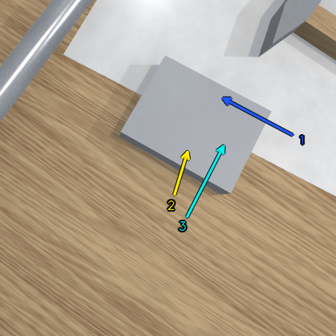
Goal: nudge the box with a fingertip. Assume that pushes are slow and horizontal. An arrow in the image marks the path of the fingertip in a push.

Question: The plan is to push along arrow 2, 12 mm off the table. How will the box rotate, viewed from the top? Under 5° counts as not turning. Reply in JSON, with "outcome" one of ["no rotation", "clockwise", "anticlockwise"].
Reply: {"outcome": "no rotation"}
